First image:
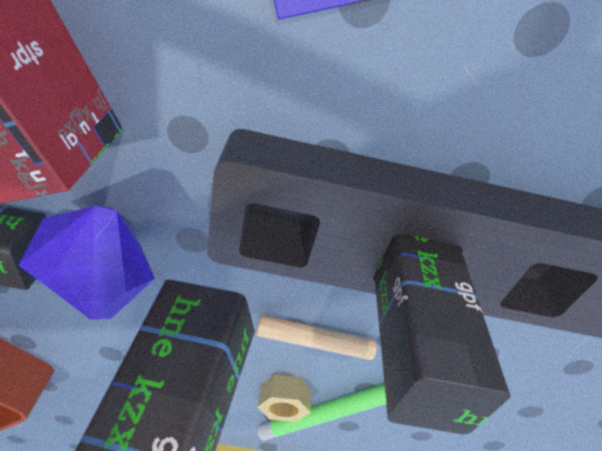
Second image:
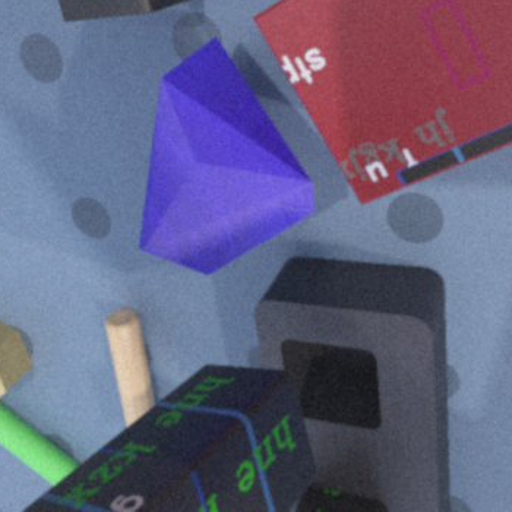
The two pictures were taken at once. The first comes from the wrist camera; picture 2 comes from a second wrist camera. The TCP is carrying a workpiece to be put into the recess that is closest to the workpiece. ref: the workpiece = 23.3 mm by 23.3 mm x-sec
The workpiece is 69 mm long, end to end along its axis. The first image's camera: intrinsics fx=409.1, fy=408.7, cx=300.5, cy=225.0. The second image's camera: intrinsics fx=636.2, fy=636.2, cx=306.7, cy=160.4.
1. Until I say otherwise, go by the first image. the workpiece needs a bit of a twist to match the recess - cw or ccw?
cw
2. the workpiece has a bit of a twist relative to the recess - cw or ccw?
ccw
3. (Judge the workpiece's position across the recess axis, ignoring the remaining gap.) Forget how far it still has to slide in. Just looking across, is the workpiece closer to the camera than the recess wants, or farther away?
farther away
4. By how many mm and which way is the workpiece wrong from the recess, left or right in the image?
14.6 mm left
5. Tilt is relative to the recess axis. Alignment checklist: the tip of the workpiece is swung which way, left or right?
right
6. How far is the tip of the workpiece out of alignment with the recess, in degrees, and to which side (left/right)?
6.8 degrees, right
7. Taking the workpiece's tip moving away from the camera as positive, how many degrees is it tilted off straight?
-11.8°
